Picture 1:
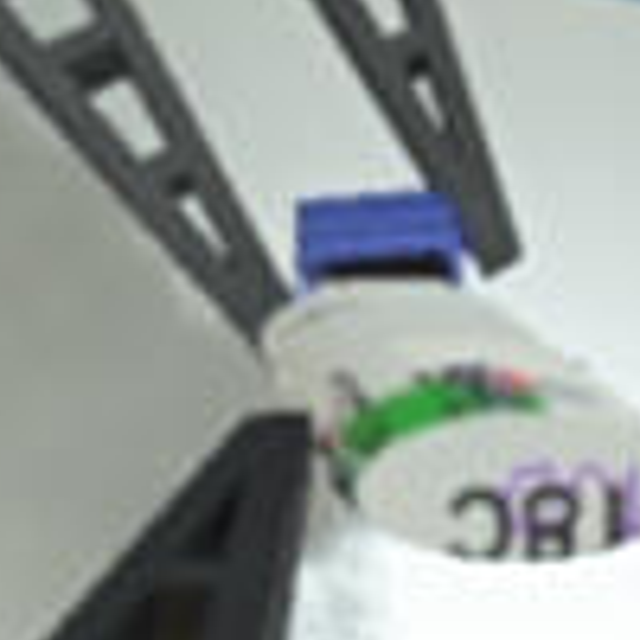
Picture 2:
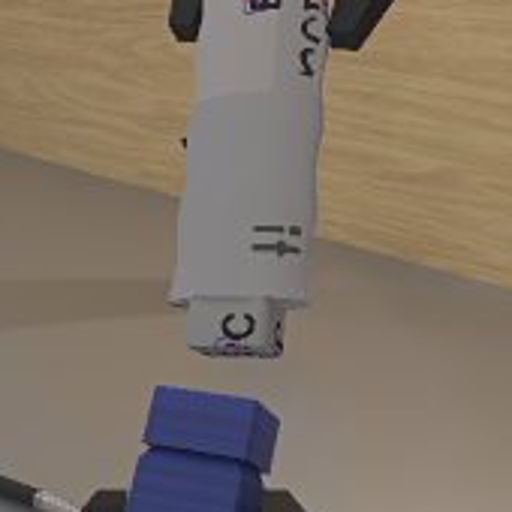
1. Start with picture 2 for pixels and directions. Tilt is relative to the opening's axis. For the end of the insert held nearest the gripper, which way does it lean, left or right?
left
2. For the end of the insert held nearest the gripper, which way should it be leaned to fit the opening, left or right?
right
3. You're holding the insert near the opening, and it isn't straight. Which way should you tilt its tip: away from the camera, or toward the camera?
toward
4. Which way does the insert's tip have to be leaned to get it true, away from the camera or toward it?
Toward
